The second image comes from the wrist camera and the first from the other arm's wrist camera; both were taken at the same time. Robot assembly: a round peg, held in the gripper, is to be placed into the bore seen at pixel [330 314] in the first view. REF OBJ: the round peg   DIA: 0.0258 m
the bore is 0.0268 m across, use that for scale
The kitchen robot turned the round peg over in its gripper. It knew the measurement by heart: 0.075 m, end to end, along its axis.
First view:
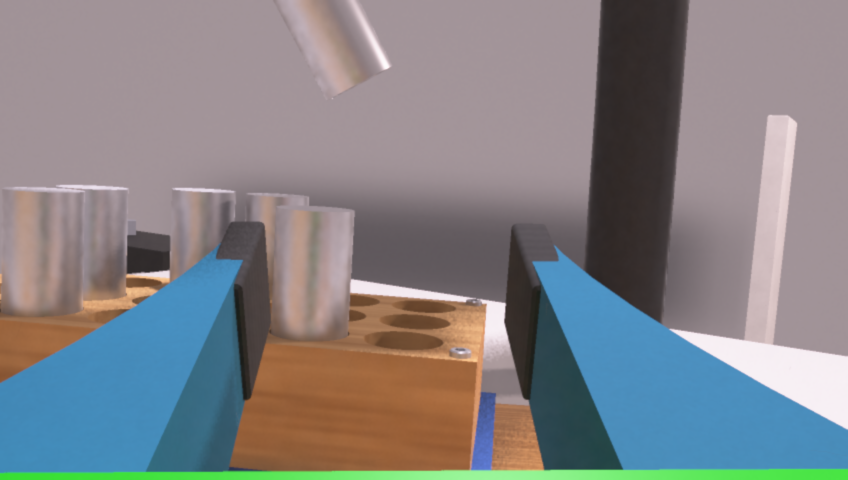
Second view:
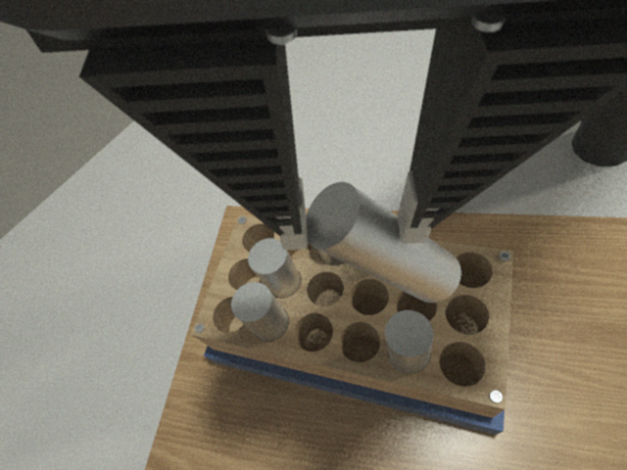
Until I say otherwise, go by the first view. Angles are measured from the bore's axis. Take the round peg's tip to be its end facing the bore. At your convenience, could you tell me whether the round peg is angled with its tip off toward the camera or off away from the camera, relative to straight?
Away
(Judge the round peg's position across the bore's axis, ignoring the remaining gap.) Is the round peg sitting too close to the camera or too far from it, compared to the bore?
Too close
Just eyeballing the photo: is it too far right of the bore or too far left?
It's too far right.
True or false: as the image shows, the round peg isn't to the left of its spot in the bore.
True
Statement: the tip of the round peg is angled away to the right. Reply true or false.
true
